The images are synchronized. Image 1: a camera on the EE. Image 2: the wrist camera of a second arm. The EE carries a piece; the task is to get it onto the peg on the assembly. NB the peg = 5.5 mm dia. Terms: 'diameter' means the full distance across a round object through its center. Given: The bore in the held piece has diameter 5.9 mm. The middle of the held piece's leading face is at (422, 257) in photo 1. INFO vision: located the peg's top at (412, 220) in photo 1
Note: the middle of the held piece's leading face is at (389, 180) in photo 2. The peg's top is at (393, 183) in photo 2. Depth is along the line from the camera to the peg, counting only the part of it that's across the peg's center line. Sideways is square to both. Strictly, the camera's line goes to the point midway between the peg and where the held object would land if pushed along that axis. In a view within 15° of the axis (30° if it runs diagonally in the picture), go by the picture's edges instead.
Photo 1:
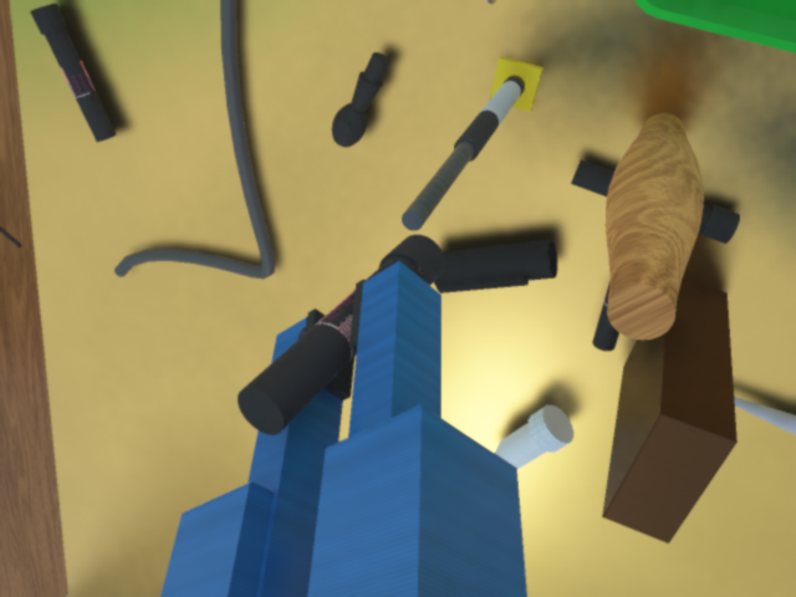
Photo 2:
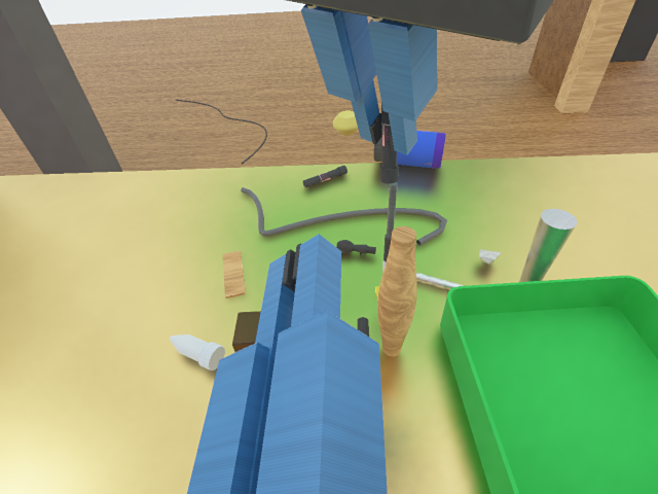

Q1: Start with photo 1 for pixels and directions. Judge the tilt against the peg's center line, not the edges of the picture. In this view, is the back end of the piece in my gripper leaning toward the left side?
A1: Yes

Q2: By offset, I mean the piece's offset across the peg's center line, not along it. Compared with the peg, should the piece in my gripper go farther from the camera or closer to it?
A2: It should go closer to the camera.
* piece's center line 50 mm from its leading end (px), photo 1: (298, 375)
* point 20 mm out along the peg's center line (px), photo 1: (382, 259)
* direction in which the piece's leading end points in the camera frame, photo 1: [0.47, -0.47, 0.74]
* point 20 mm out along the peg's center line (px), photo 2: (395, 158)
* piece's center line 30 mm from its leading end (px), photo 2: (389, 137)
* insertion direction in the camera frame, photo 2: [0.05, 0.73, 0.68]
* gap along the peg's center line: 7.0 mm
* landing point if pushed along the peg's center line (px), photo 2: (388, 188)
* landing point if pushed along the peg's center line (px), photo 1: (431, 243)
